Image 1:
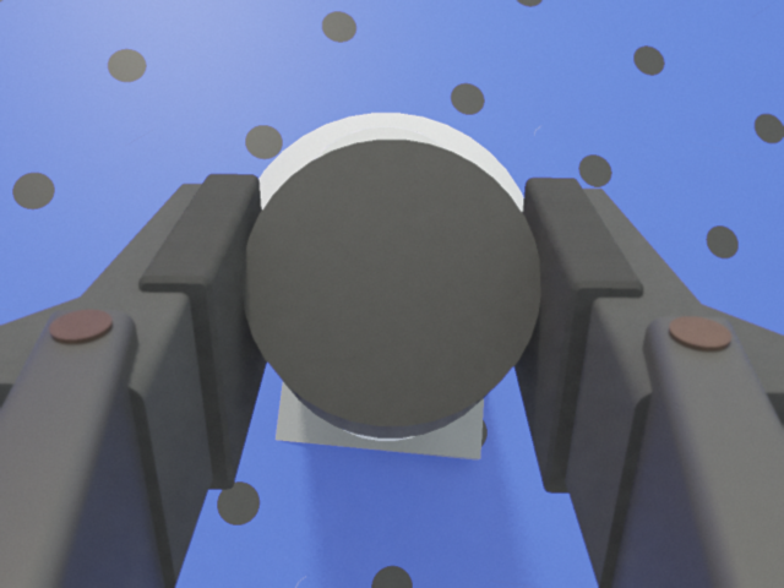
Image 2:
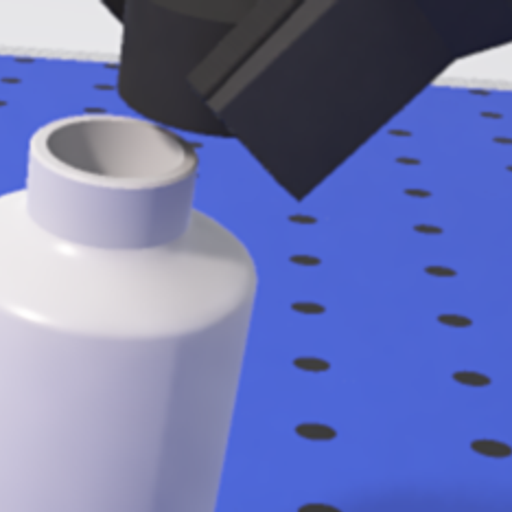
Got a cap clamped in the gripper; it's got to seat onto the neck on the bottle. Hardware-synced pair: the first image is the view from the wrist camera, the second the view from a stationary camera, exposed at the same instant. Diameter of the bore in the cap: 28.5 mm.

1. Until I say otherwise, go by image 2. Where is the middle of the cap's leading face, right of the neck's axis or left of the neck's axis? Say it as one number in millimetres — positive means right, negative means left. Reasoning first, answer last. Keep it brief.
Leading end at (218, 98), neck at (115, 148)
Gap along the axis ≈ 6.9 mm
Pushed straight on, it lands at (212, 138)
Its miss has a component of 94.8 px right
Scale that way ≈ 6.15 px/mm
Offset = 94.8 / 6.15 = 15.4 mm
Final answer: 15.4
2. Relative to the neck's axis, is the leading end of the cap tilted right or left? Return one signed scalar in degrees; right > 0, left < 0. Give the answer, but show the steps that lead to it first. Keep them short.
Leading end at (218, 98)
10 mm back along its center line: (227, 36)
If it were straight, that would be at (228, 36)
The difference has a component of 0.4 px left
At about 6.36 px/mm, that's 0.4 / 6.36 = 0.1 mm
Its back end leans asin(0.1 / 10) = 1° that way, so its leading end points right
Final answer: 1
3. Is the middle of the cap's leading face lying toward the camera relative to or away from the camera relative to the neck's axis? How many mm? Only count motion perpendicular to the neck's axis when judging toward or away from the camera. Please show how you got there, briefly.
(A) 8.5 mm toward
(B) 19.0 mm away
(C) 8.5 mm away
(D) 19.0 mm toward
Image 2: leading end at (218, 98), neck at (115, 148)
Image 1: leading end at (390, 312), neck at (385, 207)
Let g be the gap along the axis, d the offset away from image 2's camera, and s the offset to the right in image 2
s ≈ 15.4 mm
In image 2 it looks 9.5 mm out along the axis: 0.92 g + 0.39 d - 0.01 s = 9.5
In image 1 it looks 0.5 mm across the axis (right is positive): 0.89 d - 0.46 s = 0.5
Solving: g = 6.9 mm, d = 8.5 mm
Final answer: C
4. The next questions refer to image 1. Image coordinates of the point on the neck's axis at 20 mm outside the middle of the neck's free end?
(384, 147)
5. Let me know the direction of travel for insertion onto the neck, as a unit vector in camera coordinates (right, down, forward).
[0.00, 0.26, 0.97]
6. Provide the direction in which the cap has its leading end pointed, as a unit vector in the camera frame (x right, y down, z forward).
[-0.02, 0.26, 0.97]
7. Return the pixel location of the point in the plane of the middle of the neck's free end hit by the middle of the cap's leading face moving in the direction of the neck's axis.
(390, 323)
